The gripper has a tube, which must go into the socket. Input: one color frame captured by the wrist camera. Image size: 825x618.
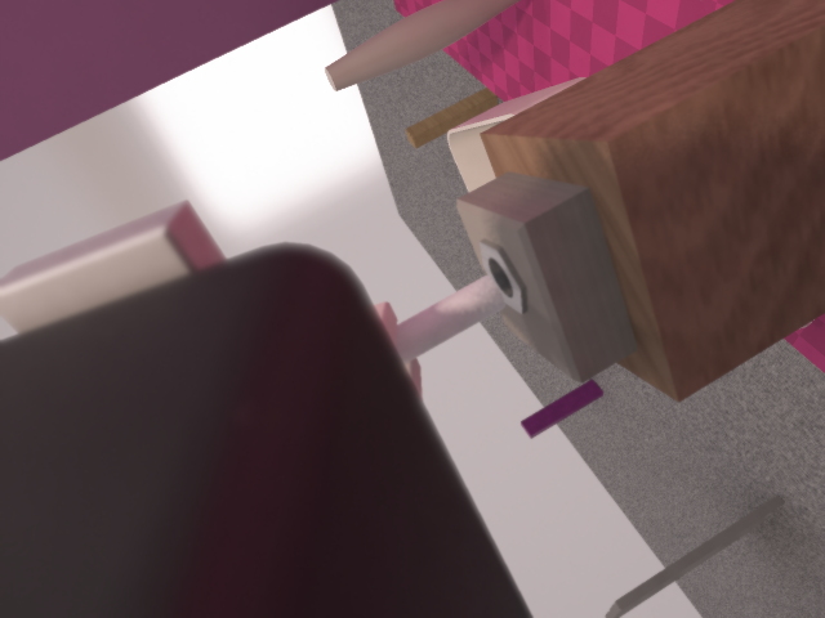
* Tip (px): [494, 291]
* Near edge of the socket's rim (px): [506, 274]
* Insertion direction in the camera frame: [0.87, -0.48, 0.11]
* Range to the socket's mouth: 13.6 cm
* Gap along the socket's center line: 3 mm
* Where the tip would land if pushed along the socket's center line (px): [506, 284]
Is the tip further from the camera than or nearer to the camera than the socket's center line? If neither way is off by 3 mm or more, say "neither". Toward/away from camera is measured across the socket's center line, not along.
neither
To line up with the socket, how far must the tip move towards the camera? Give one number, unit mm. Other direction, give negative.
-2
